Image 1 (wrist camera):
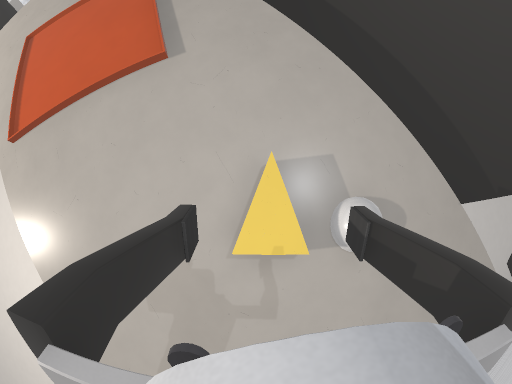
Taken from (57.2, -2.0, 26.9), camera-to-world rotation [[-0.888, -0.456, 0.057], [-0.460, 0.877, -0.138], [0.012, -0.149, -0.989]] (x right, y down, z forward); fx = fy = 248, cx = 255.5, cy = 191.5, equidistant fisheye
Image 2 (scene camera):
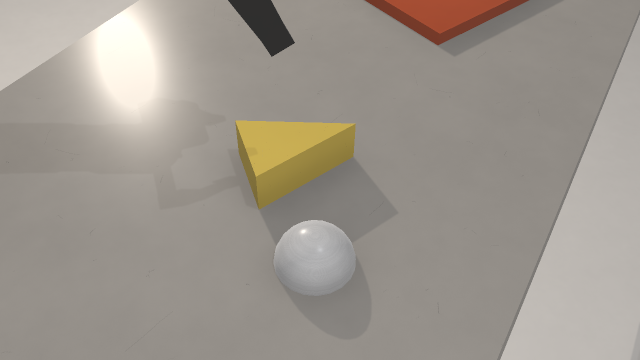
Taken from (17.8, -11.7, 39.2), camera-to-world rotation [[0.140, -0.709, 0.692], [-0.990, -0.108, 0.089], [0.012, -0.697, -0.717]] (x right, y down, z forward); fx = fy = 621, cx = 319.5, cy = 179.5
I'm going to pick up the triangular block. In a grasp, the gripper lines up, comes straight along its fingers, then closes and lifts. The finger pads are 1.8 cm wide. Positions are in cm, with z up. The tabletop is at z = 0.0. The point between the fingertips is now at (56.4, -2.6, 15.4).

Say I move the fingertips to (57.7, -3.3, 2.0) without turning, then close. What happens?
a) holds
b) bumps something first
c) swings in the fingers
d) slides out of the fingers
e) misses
b

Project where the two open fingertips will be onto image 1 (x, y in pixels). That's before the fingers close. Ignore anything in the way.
(219, 214) and (290, 215)

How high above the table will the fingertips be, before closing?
2.0 cm
